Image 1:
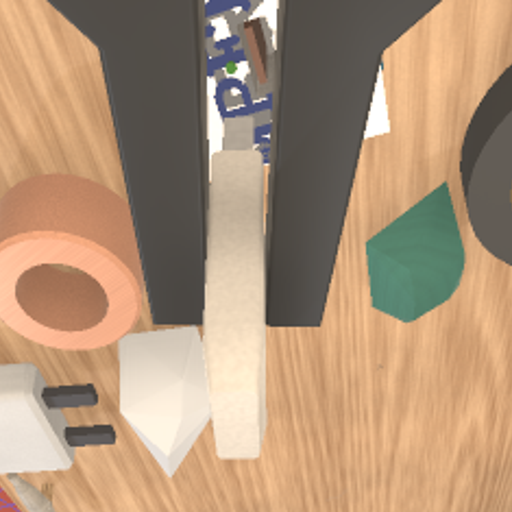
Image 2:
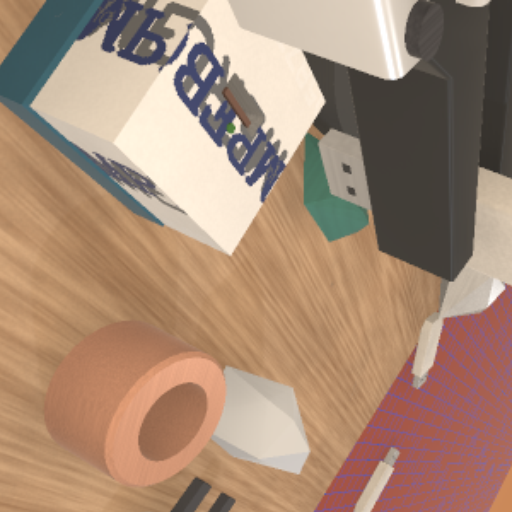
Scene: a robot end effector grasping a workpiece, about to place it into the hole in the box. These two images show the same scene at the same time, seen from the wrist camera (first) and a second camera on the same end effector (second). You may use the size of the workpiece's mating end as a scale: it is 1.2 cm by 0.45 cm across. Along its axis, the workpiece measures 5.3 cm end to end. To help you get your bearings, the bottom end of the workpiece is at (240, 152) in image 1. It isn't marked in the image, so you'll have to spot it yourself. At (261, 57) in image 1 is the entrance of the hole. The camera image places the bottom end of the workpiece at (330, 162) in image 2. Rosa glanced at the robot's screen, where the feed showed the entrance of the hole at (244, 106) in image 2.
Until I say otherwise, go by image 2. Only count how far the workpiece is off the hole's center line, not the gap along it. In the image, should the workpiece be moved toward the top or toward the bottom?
Top
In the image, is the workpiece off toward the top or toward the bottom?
Bottom
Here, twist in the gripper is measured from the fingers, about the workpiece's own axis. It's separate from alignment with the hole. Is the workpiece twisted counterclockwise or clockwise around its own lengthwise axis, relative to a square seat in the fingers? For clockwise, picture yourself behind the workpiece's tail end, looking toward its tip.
counterclockwise
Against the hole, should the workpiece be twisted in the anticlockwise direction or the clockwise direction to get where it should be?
anticlockwise
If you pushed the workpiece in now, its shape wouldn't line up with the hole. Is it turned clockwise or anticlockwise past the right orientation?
It's turned clockwise past it.
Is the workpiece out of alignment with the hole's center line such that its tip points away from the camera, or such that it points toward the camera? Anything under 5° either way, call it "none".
none
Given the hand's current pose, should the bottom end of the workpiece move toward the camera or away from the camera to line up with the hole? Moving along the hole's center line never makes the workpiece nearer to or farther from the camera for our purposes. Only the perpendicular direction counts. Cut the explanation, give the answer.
away
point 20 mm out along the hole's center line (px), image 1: (261, 131)
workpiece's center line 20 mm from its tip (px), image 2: (421, 199)
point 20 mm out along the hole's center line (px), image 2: (327, 139)
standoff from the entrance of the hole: 22.7 mm
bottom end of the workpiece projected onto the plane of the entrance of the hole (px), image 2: (235, 123)
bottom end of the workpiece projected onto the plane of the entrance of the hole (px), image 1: (241, 68)
